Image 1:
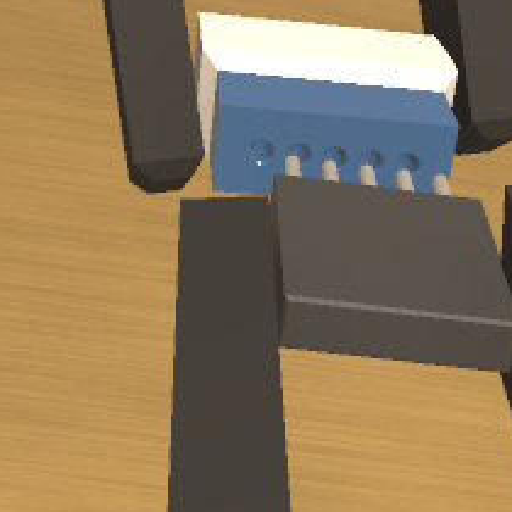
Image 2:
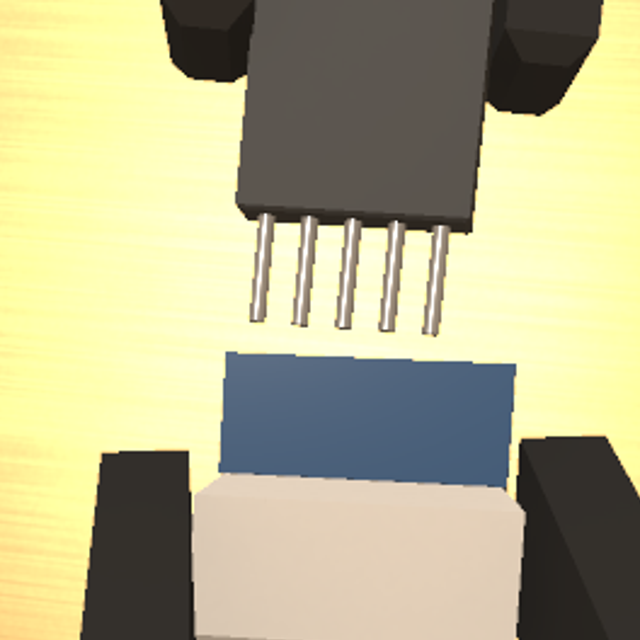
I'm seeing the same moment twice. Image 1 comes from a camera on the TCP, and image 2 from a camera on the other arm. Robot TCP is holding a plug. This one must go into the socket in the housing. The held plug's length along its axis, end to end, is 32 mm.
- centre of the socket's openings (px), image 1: [335, 159]
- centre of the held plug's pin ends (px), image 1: [366, 171]
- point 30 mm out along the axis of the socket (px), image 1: [373, 305]
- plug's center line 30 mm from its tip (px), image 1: [397, 323]
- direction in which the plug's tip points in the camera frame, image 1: [-0.05, -0.58, 0.82]
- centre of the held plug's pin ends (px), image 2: [342, 328]
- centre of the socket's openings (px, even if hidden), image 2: [373, 365]
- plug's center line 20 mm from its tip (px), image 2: [369, 70]
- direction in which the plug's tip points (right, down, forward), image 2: [-0.10, 0.99, 0.09]
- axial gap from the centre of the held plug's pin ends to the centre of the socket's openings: 3 mm
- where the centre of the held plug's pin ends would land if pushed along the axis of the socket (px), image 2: [340, 364]
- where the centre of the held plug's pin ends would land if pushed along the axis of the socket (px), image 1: [362, 160]

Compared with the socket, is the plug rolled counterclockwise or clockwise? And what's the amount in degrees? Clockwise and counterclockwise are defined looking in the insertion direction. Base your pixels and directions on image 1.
clockwise, 2°

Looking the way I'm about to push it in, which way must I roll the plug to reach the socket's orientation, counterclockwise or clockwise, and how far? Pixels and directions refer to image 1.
Counterclockwise, 2°.

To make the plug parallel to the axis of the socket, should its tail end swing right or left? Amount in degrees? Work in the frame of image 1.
right, 2°

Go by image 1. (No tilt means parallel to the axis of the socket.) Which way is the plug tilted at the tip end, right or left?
Right

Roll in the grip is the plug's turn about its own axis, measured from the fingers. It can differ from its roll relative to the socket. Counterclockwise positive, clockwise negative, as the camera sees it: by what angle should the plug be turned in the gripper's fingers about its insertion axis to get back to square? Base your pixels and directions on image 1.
10°

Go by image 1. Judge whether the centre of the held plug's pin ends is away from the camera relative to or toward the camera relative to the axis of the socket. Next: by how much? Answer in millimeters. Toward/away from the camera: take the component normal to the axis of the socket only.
away, 1 mm

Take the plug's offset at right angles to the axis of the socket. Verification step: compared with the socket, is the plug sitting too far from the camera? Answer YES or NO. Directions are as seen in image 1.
YES

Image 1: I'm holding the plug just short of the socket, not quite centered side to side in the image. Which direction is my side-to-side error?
Rightward.

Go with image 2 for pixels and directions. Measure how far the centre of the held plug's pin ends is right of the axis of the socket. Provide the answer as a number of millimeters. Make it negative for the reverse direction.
-3
